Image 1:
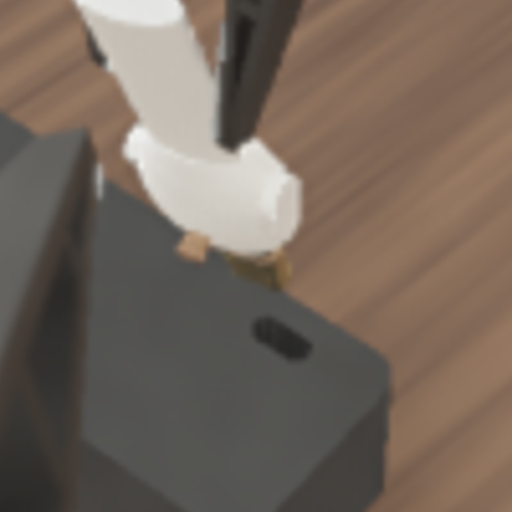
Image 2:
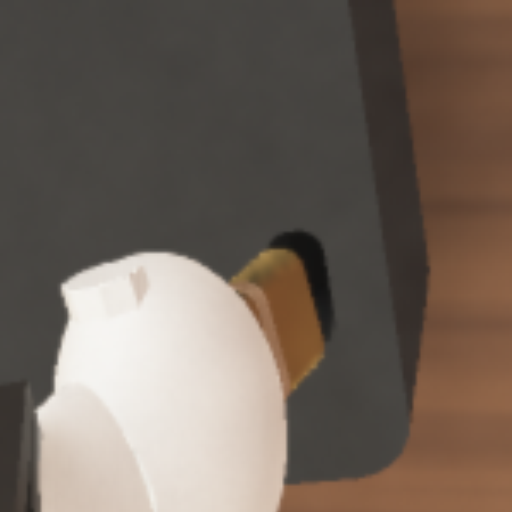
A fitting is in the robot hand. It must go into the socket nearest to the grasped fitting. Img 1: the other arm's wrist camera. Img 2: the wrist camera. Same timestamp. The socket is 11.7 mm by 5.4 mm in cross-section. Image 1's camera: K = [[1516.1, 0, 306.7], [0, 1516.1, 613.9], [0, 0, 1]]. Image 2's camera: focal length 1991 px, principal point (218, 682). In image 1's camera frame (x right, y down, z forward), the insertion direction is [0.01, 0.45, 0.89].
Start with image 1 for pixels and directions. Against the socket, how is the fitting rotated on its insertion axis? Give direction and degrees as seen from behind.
Anticlockwise 8°
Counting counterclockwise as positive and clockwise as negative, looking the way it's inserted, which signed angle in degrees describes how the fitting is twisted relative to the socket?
8°
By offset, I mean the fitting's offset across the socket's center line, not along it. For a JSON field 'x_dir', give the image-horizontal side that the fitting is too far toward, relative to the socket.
left
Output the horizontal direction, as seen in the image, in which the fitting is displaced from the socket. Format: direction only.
left
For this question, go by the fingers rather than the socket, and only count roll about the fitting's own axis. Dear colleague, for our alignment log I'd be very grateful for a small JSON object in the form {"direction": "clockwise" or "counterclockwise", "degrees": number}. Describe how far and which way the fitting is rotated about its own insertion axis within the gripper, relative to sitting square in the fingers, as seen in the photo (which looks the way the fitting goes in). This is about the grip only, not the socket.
{"direction": "counterclockwise", "degrees": 10}
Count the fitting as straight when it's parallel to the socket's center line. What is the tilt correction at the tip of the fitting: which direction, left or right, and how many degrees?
Left, 13°
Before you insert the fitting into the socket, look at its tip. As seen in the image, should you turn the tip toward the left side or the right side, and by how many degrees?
The left side, 13 degrees
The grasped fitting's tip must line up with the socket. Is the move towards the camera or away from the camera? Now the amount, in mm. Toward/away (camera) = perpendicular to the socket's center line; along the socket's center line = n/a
Towards, 4 mm
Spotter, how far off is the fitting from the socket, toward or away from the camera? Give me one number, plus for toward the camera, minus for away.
-4 mm
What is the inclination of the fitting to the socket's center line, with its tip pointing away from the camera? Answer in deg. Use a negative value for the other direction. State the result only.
7
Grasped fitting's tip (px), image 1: (262, 272)
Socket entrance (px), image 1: (280, 338)
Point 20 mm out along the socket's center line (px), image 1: (277, 261)
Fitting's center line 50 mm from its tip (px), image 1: (164, 76)
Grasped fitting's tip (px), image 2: (290, 307)
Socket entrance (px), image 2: (301, 290)
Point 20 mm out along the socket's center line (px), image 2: (276, 392)
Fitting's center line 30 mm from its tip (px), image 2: (146, 452)
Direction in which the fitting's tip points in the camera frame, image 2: [0.39, -0.51, 0.77]
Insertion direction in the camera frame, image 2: [0.14, -0.59, 0.79]
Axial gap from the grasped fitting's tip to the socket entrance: 13 mm
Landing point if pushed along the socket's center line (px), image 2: (306, 245)
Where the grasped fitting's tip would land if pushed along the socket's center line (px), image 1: (265, 321)
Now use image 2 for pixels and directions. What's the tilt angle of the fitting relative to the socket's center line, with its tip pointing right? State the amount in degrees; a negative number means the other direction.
15
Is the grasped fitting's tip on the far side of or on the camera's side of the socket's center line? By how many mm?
Camera's side, 4 mm
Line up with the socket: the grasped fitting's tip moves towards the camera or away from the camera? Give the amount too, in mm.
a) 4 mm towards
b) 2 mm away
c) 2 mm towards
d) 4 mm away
d
